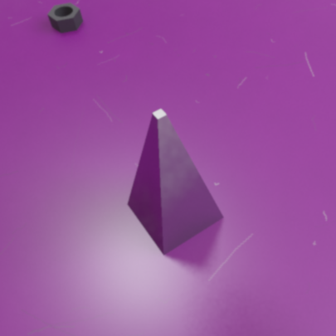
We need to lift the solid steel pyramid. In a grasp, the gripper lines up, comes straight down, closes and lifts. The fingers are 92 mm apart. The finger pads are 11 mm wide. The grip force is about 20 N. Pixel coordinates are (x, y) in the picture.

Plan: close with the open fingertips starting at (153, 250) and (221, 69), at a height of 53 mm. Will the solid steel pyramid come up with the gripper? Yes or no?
No
